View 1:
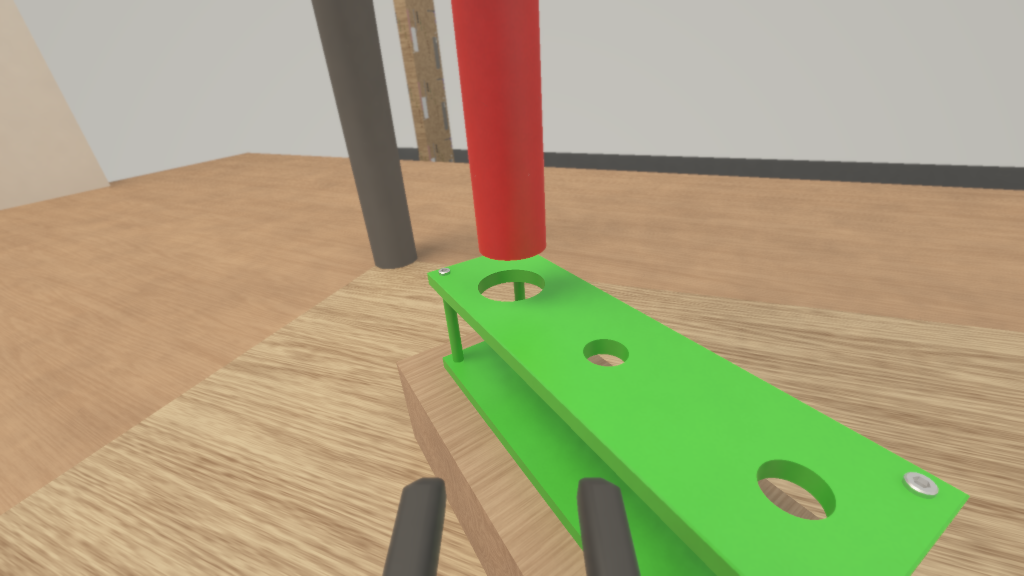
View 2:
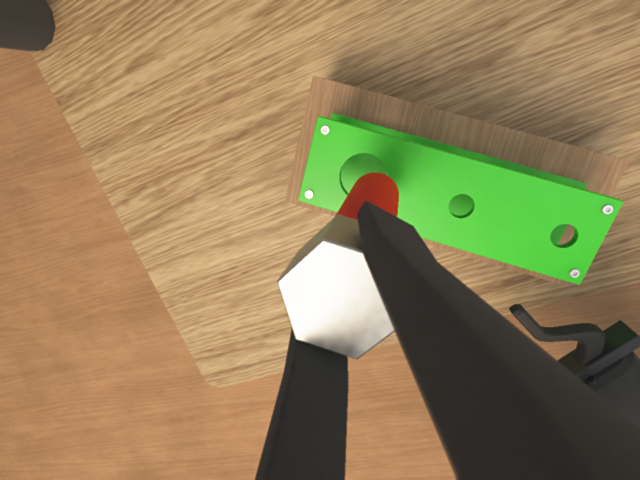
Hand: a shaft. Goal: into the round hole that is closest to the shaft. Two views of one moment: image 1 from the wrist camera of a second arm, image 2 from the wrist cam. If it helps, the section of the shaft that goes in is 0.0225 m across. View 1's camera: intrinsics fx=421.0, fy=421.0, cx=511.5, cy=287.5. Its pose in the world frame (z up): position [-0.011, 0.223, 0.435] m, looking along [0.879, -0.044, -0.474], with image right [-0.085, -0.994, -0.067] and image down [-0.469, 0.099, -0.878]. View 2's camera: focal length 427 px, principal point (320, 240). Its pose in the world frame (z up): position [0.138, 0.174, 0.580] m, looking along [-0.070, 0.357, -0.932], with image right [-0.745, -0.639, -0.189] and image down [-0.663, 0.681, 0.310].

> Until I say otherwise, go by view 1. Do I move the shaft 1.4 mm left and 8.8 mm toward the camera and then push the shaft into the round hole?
No. That move goes the wrong way. Shift the shaft 1.4 mm left and 8.8 mm away from the camera. Then push it straight in.
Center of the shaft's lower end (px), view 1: (512, 246)
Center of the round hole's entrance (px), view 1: (511, 284)
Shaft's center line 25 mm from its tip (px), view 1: (507, 170)
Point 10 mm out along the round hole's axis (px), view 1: (509, 260)
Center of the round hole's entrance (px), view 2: (363, 177)
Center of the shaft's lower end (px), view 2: (374, 196)
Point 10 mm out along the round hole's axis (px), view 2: (361, 181)
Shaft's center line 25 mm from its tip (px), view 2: (370, 208)
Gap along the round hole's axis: 18.8 mm
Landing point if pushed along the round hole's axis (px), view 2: (377, 188)
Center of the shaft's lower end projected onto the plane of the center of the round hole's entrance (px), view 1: (516, 295)
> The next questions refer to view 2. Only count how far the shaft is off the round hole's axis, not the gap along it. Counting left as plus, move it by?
7.3 mm
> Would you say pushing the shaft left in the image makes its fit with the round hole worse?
No
